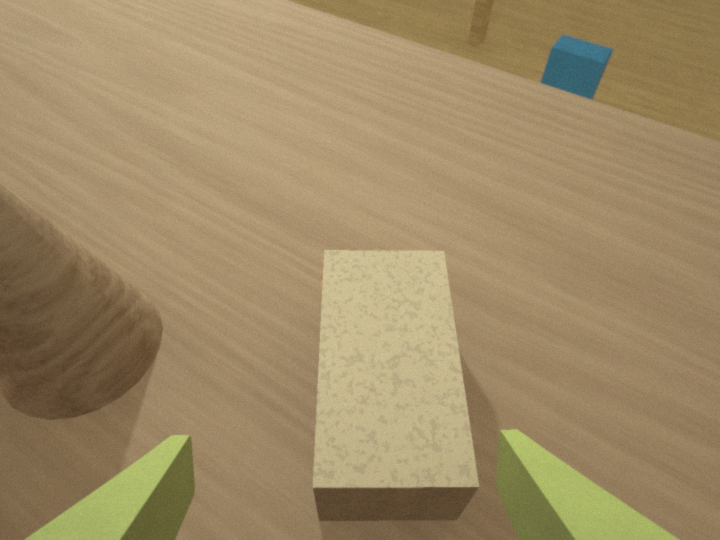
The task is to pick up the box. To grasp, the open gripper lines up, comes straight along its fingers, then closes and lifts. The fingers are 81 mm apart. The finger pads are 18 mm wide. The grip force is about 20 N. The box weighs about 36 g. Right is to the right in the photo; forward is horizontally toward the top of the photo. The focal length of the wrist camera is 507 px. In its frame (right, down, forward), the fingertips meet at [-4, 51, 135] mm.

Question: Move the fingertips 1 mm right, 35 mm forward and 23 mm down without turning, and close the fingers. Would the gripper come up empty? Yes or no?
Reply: No

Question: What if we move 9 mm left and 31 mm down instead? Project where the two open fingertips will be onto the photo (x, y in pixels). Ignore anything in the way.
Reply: [187, 495] and [446, 490]

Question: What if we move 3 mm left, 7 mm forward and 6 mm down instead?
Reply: [194, 445] and [479, 440]

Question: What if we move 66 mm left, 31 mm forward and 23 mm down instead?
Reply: [32, 390] and [274, 387]

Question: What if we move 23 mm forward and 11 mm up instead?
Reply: [200, 366] and [491, 362]

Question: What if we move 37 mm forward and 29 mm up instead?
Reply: [195, 284] and [498, 281]

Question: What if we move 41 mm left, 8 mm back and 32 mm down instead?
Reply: [74, 524] and [343, 518]

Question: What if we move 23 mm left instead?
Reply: [105, 462] and [411, 457]
